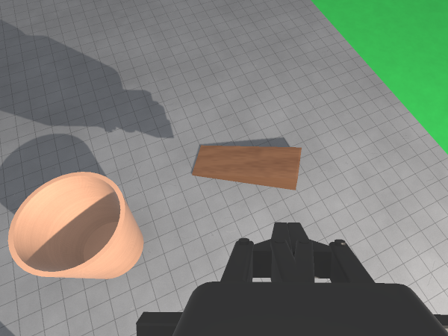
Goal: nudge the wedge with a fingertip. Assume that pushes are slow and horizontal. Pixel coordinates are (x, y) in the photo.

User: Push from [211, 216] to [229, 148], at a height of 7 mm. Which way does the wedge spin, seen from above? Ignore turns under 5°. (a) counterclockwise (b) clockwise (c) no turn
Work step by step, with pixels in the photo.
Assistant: In the photo, it goes mostly up.
The center of mass is at [260, 165].
The push's line passes left of the center of mass.
Pushing up, left of the center of mass, turns it clockwise.
Answer: b
